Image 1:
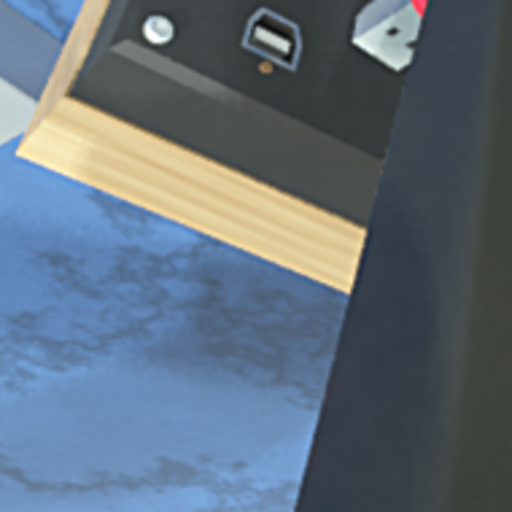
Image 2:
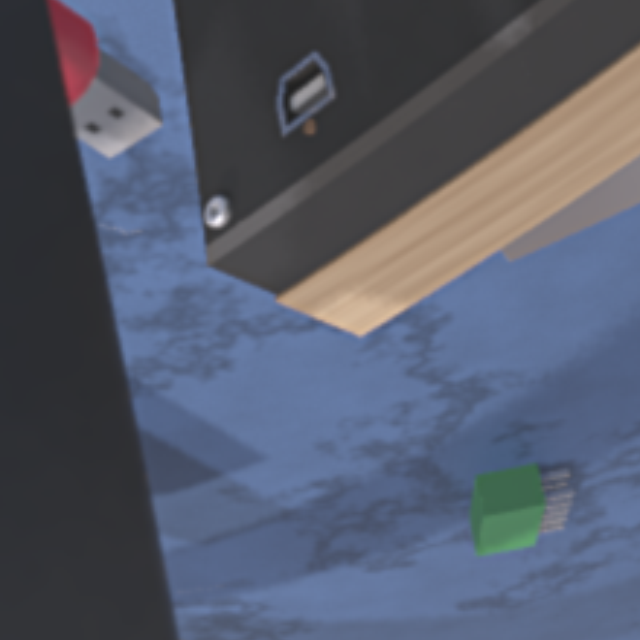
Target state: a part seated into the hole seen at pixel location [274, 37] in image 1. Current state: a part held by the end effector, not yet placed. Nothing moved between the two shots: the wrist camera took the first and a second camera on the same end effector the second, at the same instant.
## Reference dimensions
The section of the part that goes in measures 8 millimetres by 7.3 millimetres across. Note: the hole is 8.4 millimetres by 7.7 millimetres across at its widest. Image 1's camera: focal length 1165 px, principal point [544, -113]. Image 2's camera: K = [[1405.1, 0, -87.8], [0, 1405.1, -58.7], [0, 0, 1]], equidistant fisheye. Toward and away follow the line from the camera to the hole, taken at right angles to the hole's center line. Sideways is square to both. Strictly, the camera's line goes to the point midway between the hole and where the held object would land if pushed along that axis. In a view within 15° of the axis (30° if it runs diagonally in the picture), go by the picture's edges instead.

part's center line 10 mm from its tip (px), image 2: [76, 78]

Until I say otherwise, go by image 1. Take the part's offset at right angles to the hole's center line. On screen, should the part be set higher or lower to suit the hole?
higher
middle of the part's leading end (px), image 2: [134, 118]
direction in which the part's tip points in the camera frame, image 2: [0.74, 0.51, 0.44]
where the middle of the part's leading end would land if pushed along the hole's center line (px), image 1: [252, 152]
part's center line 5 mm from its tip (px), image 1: [402, 20]
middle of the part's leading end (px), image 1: [377, 36]
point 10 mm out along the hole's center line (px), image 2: [253, 63]
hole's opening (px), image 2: [303, 90]
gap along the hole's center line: 35.1 mm

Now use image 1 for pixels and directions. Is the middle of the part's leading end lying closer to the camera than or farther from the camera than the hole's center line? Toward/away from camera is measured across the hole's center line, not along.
closer

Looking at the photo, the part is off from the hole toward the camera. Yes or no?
Yes
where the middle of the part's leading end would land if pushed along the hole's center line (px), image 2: [338, 216]
